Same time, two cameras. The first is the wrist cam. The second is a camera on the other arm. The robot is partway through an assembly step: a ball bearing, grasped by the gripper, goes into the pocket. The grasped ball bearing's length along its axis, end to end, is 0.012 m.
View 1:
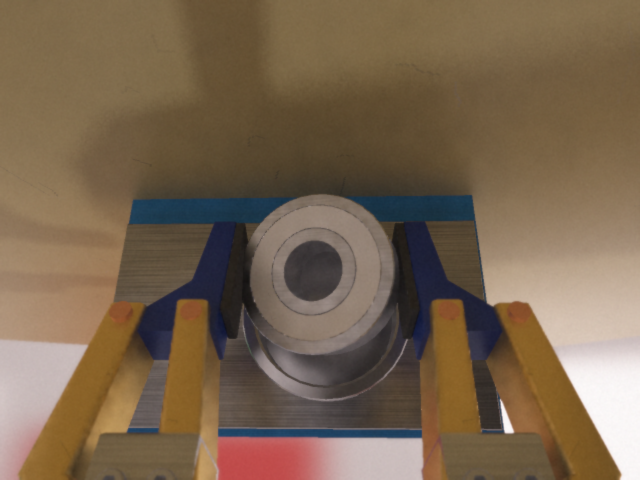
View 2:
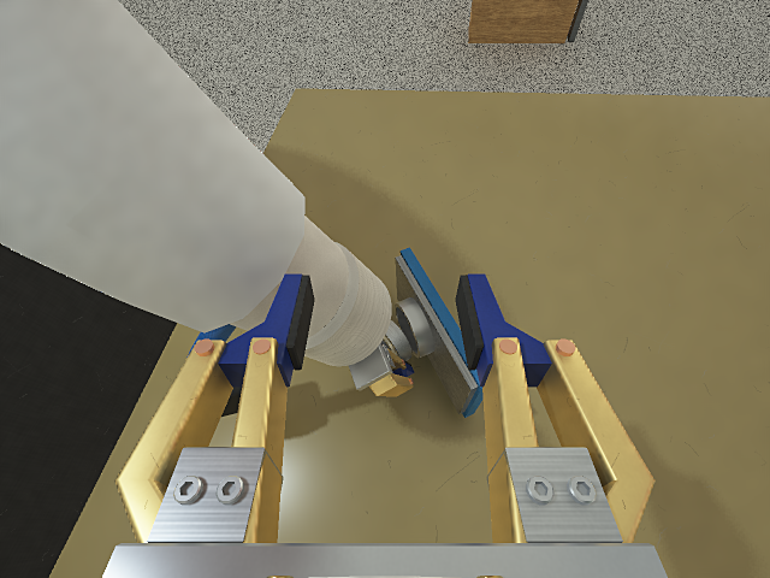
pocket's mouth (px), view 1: (325, 310)
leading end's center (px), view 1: (326, 278)
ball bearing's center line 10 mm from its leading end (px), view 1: (315, 272)
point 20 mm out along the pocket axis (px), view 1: (323, 293)
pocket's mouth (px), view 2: (406, 330)
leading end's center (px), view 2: (396, 338)
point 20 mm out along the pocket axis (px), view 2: (383, 340)
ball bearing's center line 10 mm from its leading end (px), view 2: (386, 344)
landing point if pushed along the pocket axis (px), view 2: (406, 333)
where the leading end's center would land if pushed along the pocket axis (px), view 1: (327, 287)
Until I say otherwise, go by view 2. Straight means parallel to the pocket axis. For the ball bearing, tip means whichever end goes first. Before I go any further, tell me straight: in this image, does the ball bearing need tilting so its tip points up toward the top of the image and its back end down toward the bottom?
No
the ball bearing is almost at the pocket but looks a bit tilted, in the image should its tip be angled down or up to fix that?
its tip should be angled down.
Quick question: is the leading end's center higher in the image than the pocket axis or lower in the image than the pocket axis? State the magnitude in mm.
lower, 2 mm
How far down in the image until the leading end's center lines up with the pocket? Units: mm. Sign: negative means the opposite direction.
-2
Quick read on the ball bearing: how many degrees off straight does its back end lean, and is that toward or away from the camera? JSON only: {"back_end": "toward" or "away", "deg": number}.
{"back_end": "toward", "deg": 12}
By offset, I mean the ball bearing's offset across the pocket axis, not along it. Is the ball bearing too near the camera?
No
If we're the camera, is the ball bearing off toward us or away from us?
away from us
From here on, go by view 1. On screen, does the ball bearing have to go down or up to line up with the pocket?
Down
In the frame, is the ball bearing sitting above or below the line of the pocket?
Above
